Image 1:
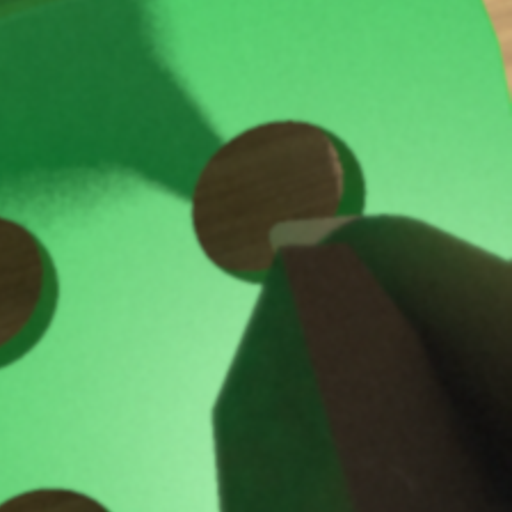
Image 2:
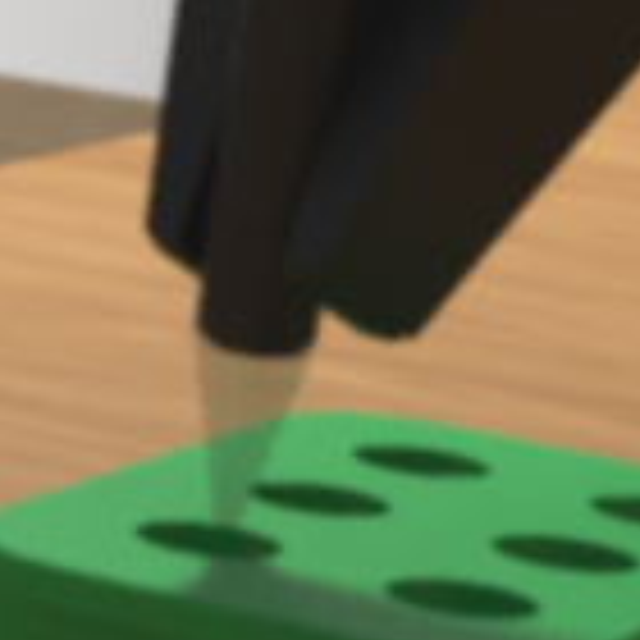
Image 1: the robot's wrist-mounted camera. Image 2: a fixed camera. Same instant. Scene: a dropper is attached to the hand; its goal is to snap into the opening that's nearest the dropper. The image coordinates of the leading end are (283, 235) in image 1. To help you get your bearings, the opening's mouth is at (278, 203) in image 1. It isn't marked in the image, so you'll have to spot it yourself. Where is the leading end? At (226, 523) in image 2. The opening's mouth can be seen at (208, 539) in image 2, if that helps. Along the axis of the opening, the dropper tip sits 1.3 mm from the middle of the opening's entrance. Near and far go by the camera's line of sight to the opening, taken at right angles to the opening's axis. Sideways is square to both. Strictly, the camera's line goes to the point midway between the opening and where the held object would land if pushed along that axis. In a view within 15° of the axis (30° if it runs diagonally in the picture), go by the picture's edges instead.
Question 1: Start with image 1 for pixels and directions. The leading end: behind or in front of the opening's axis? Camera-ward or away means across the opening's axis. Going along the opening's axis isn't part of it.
Behind
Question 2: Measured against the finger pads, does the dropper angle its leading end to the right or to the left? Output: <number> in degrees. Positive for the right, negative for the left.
7
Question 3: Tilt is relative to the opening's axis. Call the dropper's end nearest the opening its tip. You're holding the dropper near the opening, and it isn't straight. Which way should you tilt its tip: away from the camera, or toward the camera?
toward
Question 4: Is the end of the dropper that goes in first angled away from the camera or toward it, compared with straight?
away
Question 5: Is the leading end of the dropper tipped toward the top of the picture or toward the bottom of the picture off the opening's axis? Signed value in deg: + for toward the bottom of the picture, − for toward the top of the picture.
1
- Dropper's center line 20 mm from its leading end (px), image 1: (391, 298)
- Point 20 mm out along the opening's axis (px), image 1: (412, 281)
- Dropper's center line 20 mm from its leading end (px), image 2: (257, 318)
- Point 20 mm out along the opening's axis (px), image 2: (234, 327)
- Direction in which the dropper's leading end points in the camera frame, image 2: [-0.06, 0.95, 0.32]
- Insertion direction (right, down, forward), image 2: [-0.07, 0.98, 0.20]
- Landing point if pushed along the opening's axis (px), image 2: (224, 537)
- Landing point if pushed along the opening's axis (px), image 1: (276, 230)
